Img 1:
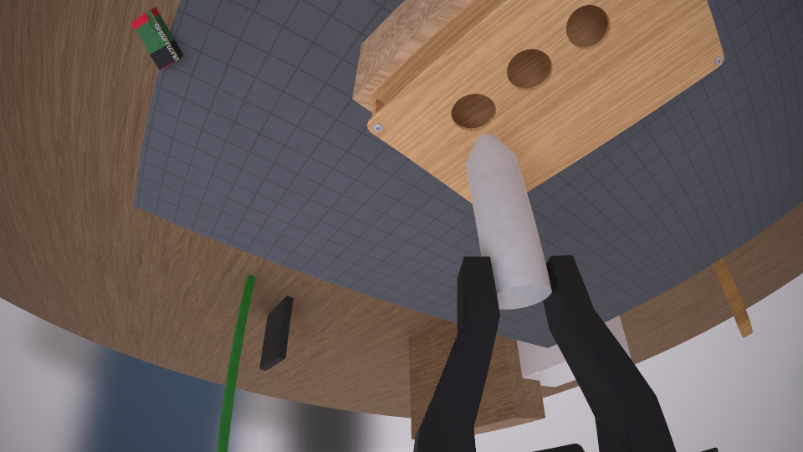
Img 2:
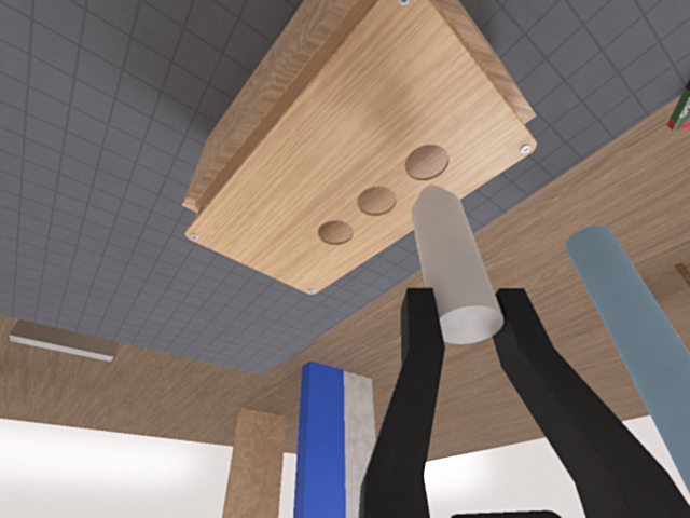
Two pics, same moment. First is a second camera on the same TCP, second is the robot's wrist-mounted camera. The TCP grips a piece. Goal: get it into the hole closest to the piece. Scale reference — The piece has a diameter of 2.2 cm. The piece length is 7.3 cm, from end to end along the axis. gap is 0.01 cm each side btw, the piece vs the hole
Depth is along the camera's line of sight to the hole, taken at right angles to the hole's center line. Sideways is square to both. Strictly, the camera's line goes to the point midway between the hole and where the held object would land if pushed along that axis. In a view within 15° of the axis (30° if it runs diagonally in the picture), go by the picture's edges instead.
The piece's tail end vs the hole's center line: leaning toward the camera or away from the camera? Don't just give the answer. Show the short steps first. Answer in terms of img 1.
If it were straight, the piece would be seen about 40° from end-on
It's seen about 46° from end-on
Its tail end leans 46 - 40 = 6° away from the camera, so its tip points toward the camera
So: away
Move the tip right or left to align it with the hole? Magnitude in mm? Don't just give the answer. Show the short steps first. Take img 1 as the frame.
Tip at (485, 142), hole at (473, 113)
Gap along the axis ≈ 22.8 mm
Pushed straight in, it lands at (477, 113)
Its miss has a component of 3.0 px right
Scale that way ≈ 2.03 px/mm
Offset = 3.0 / 2.03 = 1.5 mm
So: left, 1.5 mm
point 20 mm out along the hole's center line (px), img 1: (481, 137)
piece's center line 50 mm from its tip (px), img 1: (508, 239)
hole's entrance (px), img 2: (426, 163)
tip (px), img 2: (431, 193)
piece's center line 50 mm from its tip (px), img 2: (453, 273)
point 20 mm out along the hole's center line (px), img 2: (433, 189)
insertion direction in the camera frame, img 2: [-0.02, -0.78, 0.62]
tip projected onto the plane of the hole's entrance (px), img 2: (423, 163)
